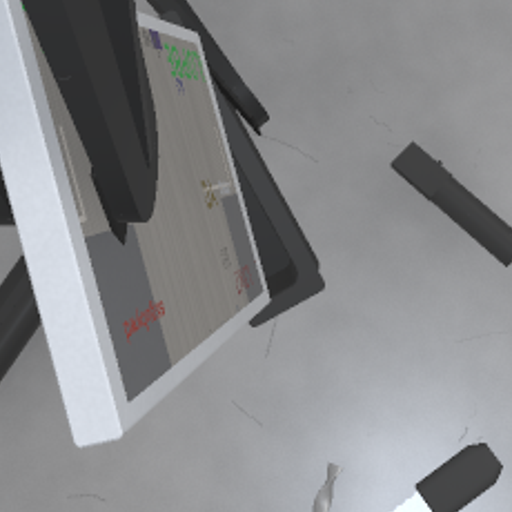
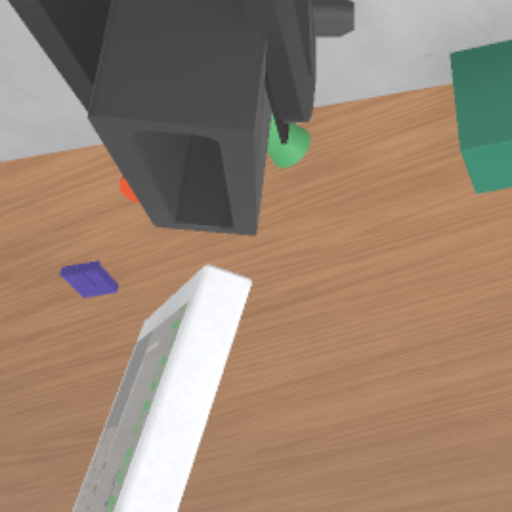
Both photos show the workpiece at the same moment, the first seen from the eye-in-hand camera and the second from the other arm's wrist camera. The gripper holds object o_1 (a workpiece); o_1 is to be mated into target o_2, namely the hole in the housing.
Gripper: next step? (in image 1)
Swing the workpiece's back end 12.4° to the right, pivoting on its tip. Twist it 13.3° anticlockwise, as seen from its back end. Move the workpiece 2.4 mm to the left. Then slide it straight in.
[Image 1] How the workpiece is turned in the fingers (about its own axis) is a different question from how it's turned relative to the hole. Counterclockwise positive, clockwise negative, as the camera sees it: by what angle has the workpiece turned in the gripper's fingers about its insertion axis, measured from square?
13.9°
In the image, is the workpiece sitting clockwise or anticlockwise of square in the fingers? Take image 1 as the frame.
anticlockwise
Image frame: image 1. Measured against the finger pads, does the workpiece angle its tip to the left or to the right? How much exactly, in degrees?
Right, 6.8°
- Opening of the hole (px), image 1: (213, 169)
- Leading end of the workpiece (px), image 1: (220, 170)
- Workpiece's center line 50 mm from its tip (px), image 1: (160, 180)
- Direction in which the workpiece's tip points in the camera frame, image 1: [0.18, -0.02, 0.98]
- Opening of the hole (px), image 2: (192, 190)
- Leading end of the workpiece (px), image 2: (189, 303)
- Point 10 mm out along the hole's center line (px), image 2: (184, 244)
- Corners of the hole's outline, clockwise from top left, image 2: (129, 129), (218, 138), (233, 230), (176, 225)
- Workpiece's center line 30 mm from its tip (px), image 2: (123, 486)
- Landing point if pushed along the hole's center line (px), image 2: (205, 192)
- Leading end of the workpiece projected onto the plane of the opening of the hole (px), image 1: (222, 167)
